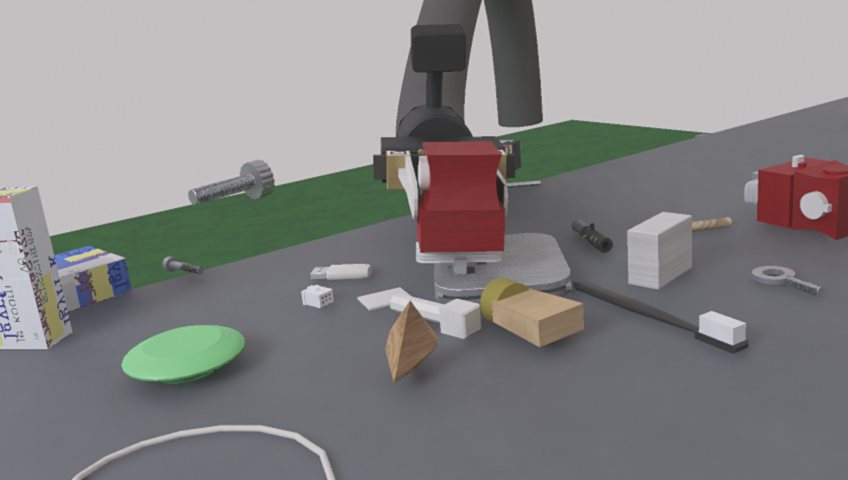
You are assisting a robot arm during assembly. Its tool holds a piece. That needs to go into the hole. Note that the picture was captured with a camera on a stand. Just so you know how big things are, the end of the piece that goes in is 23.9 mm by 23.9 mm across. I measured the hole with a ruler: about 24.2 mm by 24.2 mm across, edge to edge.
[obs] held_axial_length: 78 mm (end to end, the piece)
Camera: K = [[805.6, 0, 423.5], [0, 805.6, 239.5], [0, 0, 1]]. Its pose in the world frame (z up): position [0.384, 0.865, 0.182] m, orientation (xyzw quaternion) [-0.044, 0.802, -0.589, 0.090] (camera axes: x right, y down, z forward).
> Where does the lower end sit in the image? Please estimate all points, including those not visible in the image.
(458, 268)

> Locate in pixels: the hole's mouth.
(467, 267)

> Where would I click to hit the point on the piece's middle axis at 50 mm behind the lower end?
(459, 192)

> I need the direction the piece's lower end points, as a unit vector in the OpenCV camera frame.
[-0.01, 0.96, 0.30]

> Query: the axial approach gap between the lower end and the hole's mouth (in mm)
2.5 mm

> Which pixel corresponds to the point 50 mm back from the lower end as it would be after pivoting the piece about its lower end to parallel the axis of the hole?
(451, 192)

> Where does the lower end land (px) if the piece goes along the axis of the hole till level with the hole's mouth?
(458, 271)

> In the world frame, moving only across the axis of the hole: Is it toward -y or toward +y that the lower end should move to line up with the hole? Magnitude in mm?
-y, 8.5 mm

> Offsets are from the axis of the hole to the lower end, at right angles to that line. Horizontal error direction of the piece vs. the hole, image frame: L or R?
L

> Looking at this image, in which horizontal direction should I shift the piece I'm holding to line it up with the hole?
To the right.

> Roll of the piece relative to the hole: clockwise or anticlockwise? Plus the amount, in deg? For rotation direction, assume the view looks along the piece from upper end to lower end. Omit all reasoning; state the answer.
Anticlockwise, 5°

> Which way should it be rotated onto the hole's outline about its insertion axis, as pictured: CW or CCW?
CW

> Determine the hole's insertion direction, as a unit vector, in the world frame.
[0.00, 0.00, -1.00]

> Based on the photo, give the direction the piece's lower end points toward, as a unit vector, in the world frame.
[0.10, 0.01, -1.00]

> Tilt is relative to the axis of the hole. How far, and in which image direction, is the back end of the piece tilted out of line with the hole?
6° to the right

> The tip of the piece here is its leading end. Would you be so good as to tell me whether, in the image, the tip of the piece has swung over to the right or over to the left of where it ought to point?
It has swung 6° over to the left.

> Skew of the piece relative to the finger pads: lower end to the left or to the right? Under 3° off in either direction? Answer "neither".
neither

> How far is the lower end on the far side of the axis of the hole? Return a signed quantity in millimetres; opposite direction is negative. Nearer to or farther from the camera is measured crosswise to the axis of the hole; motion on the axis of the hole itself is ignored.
-7.7

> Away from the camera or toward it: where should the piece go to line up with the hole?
Away from it

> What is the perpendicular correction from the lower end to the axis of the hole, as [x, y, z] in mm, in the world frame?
[-4.7, -8.5, 0.0]
